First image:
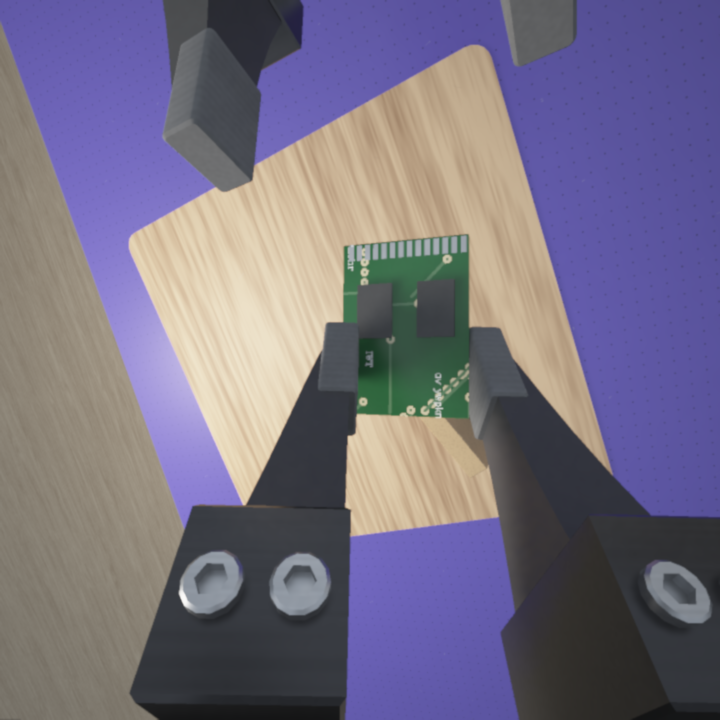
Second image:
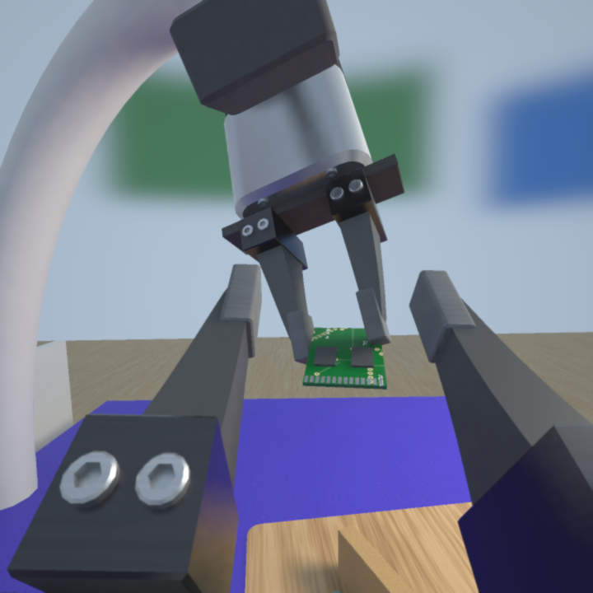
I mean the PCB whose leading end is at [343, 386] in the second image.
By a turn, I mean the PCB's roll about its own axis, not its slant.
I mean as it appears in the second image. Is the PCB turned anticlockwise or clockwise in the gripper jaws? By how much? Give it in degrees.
20° clockwise
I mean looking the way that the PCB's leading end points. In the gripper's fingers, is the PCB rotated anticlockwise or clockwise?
Anticlockwise
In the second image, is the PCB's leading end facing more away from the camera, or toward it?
Toward
